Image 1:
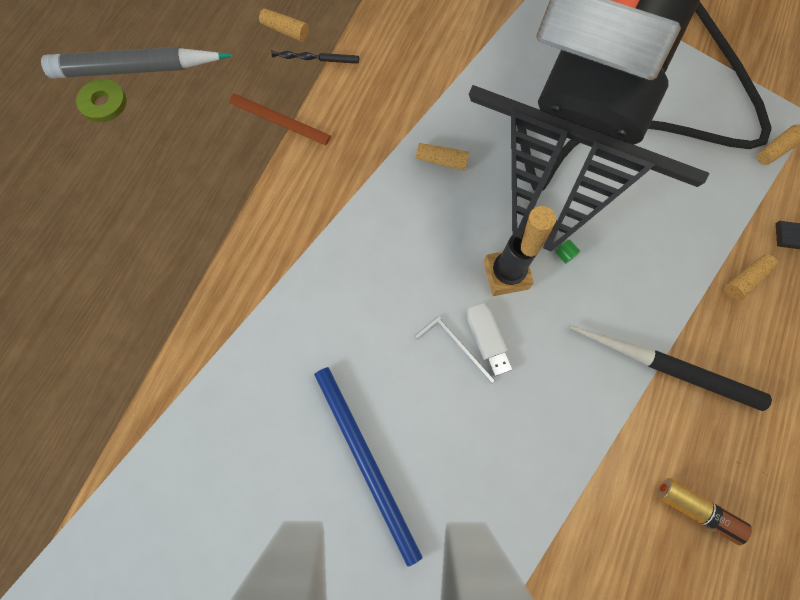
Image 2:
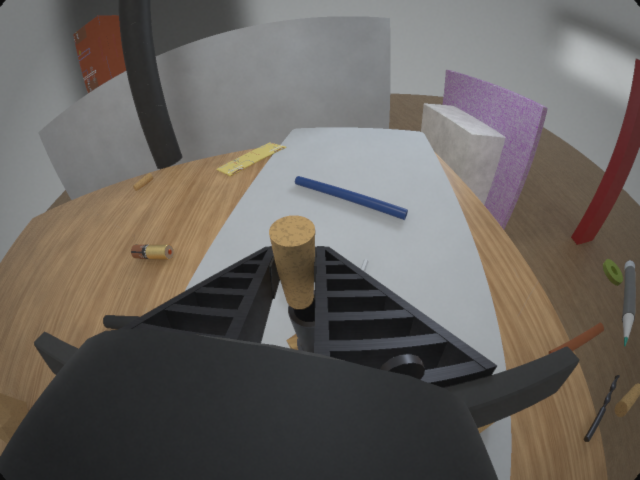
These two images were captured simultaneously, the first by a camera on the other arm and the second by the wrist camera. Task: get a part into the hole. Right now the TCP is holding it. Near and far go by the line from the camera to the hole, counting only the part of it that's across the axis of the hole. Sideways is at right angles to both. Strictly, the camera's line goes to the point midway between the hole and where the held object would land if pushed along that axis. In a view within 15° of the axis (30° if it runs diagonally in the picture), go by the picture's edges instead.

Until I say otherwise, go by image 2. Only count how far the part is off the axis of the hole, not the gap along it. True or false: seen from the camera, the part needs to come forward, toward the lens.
True
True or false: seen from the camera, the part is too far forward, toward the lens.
False
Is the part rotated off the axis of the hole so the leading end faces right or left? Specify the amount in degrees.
Left, 4 degrees
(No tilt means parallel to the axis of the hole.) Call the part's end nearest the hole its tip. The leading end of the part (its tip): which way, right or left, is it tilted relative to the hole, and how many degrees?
Left, 4°
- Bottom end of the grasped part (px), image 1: (530, 247)
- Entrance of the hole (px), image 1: (524, 244)
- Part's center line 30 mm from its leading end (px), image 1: (540, 223)
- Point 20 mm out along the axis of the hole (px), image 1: (532, 230)
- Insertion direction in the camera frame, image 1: [-0.01, 0.30, 0.96]
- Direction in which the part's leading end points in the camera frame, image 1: [0.05, 0.33, 0.94]
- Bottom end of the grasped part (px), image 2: (299, 297)
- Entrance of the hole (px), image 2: (309, 307)
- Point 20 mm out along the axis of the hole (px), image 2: (303, 279)
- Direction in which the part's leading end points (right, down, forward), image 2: [0.00, 0.72, 0.70]
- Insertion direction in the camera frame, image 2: [0.08, 0.72, 0.69]
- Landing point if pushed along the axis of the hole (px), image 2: (301, 303)
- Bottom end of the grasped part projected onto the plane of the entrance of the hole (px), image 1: (528, 250)
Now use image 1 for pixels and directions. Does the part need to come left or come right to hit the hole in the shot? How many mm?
Left, 3.9 mm
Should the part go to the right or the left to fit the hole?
It should go to the left.
